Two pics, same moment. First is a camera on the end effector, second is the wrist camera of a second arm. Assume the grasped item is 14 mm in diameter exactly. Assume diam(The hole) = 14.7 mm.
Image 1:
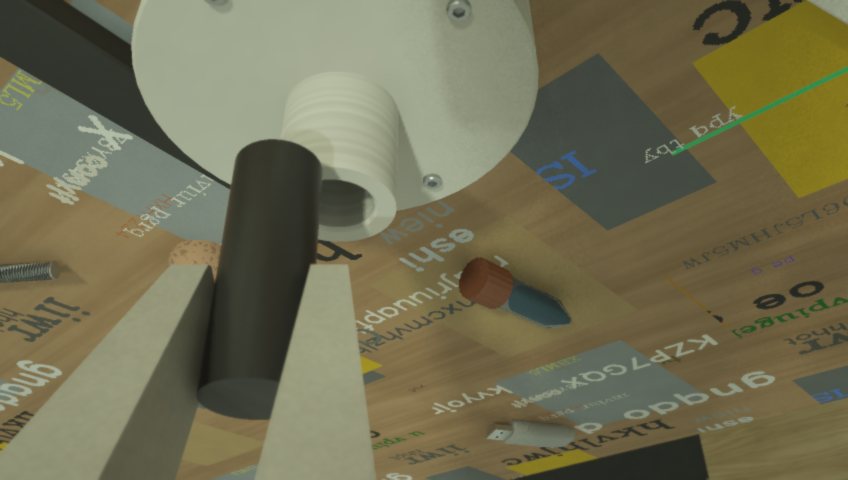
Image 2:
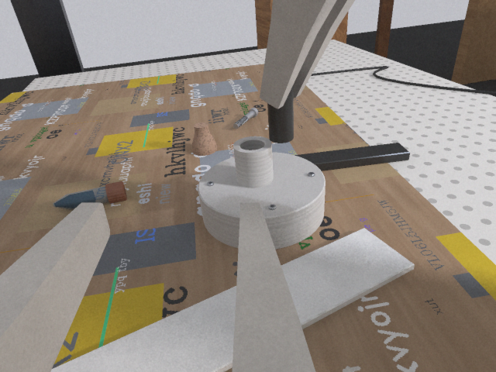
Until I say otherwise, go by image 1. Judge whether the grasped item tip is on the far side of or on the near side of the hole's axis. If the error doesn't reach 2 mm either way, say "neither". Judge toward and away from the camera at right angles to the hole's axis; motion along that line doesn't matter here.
near side
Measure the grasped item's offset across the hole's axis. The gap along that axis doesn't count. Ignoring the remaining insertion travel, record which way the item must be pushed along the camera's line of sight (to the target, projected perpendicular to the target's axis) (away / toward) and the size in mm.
Away, 13.8 mm
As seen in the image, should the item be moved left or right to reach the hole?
Right
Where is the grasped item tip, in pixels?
(279, 169)
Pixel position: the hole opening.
(334, 207)
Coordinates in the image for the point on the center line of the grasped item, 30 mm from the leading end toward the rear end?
(260, 334)
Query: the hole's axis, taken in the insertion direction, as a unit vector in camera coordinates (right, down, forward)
[0.00, -0.83, 0.56]
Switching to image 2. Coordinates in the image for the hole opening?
(252, 144)
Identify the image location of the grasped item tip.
(281, 137)
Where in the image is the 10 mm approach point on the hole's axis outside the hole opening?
(251, 128)
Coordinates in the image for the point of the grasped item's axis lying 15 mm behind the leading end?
(280, 112)
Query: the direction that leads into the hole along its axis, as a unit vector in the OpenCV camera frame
[0.07, 0.84, 0.54]
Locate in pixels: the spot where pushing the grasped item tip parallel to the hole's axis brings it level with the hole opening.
(281, 144)
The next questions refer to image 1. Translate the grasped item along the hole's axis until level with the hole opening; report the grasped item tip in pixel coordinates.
(281, 150)
